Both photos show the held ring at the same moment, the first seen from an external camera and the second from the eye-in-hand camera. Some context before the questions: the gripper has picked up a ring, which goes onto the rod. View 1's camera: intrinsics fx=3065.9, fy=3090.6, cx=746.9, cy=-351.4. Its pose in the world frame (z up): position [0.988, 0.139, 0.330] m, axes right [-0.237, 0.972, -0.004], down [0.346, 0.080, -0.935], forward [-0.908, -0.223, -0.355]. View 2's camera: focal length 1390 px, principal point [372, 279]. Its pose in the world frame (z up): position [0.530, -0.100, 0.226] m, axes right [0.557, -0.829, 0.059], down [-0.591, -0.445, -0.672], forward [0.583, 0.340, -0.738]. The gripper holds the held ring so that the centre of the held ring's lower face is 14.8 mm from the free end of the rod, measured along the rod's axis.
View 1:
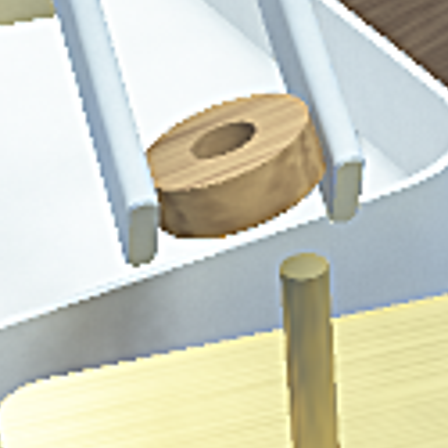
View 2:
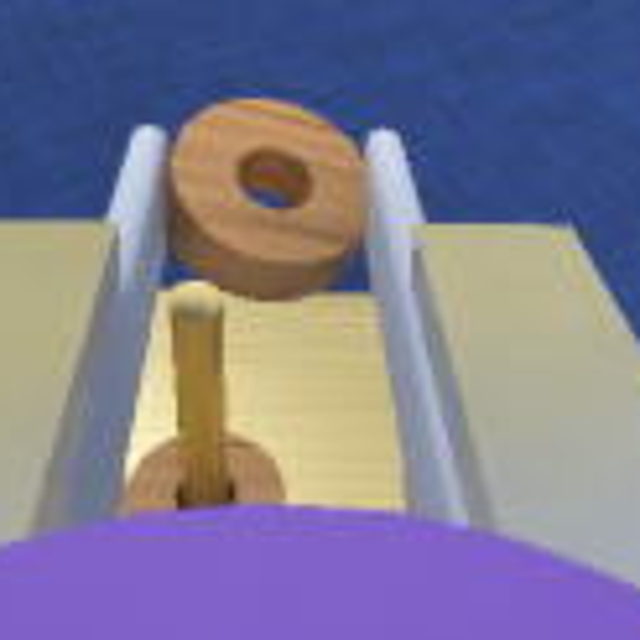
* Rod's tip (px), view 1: [304, 266]
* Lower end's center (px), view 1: [242, 191]
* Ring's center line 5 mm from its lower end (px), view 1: [231, 162]
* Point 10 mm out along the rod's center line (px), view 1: [300, 206]
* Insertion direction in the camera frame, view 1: [0.00, 0.93, 0.36]
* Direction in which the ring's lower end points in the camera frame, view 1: [0.27, 0.91, 0.33]
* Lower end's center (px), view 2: [258, 220]
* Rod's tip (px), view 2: [195, 299]
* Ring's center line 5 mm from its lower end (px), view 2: [267, 196]
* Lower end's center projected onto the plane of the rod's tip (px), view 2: [258, 297]
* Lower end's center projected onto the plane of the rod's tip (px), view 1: [249, 280]

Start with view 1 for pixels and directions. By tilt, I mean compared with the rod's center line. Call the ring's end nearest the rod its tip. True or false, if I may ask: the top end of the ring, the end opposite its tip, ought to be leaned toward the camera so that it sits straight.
True

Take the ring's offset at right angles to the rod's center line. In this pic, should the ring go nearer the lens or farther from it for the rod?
Farther

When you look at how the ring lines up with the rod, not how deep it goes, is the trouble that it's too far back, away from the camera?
No

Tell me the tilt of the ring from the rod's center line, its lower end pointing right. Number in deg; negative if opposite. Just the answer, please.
+14.8

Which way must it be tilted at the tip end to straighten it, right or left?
left
